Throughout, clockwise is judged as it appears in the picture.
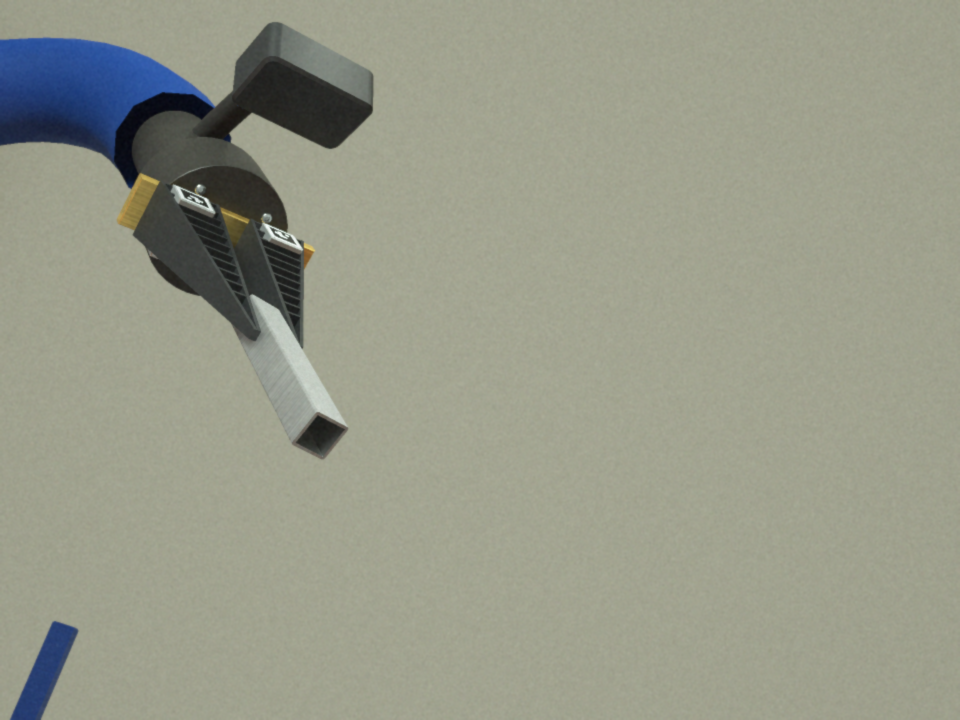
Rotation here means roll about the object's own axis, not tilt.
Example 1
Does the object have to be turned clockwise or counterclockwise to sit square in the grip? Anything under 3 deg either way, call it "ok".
counterclockwise
